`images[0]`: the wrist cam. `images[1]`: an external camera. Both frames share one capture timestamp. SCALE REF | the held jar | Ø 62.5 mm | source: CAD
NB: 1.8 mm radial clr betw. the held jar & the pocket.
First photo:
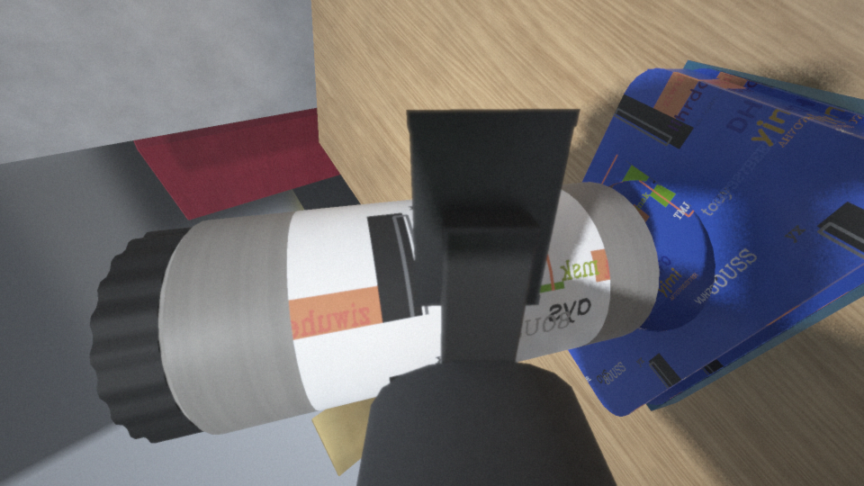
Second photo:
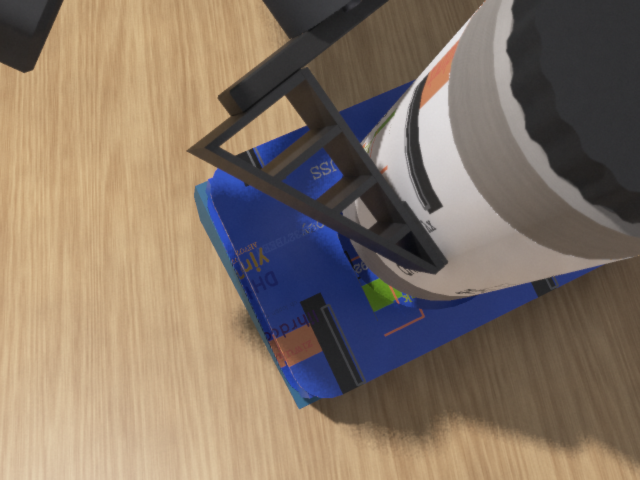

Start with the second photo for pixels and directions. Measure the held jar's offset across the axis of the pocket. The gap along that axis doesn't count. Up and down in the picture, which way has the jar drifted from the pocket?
Down

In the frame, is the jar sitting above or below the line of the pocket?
Below

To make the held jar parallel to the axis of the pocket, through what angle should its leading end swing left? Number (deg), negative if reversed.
-1

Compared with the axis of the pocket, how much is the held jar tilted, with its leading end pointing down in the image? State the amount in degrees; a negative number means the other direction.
0
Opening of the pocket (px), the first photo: (629, 255)
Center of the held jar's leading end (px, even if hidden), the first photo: (589, 258)
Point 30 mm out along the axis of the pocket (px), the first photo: (571, 266)
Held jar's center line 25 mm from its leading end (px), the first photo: (535, 267)
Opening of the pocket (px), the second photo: (428, 215)
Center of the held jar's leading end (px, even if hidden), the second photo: (435, 204)
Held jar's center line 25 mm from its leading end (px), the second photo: (461, 188)
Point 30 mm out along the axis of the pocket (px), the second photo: (454, 198)
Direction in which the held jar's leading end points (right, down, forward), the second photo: [-0.18, 0.14, 0.97]
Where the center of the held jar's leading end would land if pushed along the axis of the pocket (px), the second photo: (415, 217)
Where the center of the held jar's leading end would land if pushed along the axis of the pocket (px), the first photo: (636, 250)

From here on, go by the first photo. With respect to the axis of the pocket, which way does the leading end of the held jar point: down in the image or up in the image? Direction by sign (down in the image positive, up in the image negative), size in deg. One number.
0
